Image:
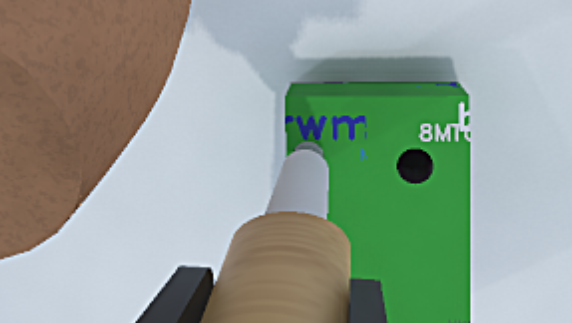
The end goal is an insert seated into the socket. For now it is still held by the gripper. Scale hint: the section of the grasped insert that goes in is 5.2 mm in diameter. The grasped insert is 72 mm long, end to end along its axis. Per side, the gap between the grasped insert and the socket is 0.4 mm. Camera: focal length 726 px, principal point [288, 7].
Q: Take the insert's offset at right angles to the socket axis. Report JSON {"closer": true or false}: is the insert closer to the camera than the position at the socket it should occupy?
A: {"closer": true}
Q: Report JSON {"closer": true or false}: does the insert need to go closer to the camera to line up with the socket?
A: {"closer": false}
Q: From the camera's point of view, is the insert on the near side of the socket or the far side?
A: The near side.
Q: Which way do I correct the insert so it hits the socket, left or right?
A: right
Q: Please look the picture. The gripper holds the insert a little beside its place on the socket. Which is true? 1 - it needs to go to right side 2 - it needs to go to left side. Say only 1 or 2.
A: 1
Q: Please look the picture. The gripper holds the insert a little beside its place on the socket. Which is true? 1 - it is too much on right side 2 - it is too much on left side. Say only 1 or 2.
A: 2
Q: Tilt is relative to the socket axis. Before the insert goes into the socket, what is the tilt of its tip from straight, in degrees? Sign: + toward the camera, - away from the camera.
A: +3.9°
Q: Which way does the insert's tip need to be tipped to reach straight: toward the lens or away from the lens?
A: Away from the lens, by 3.9°.
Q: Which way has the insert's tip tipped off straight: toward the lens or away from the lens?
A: Toward the lens, by 3.9°.
